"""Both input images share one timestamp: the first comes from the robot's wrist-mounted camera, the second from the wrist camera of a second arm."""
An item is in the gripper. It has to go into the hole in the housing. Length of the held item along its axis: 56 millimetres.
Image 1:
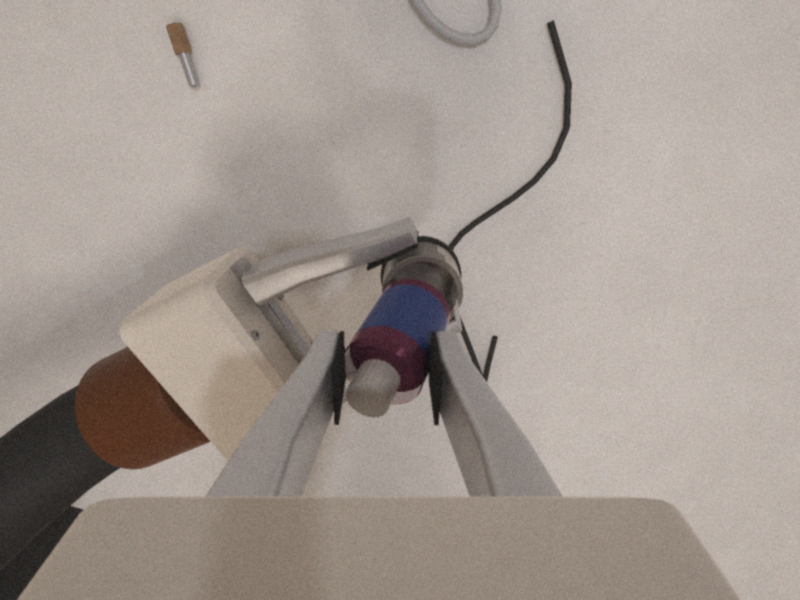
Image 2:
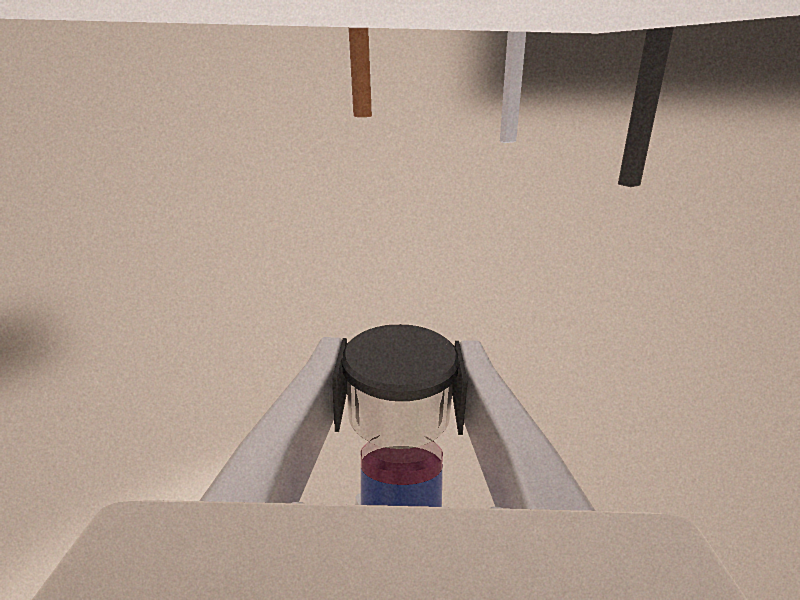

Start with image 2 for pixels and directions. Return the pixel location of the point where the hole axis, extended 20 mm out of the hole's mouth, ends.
(398, 454)

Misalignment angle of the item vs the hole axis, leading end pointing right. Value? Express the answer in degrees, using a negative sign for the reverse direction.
-1

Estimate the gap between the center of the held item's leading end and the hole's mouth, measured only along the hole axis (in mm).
13.1

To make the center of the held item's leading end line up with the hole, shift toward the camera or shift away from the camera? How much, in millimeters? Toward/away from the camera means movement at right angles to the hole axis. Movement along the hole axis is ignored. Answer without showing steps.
3.0 mm away

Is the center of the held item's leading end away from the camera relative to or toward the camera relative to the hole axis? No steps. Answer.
Toward

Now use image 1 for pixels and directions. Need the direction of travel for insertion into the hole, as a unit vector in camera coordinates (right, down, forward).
[0.01, -0.42, 0.91]

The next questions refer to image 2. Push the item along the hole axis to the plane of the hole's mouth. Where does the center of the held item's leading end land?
(402, 418)

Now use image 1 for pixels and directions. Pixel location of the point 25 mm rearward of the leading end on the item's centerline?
(397, 343)

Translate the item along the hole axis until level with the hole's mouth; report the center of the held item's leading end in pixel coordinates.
(415, 295)

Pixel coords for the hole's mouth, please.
(422, 294)

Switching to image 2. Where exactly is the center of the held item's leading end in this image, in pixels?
(401, 446)

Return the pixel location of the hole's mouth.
(399, 412)

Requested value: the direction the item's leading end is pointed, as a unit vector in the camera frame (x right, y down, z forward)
[0.01, -0.99, -0.12]

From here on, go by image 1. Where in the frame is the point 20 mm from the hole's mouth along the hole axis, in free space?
(424, 314)

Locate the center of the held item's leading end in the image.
(415, 307)

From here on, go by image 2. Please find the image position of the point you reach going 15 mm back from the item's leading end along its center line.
(401, 485)

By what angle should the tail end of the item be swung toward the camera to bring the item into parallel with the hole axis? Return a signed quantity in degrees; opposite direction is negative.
-19

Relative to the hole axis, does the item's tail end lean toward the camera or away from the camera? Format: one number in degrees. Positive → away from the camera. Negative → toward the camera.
-19

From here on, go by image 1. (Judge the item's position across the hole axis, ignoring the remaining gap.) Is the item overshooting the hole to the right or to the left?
left
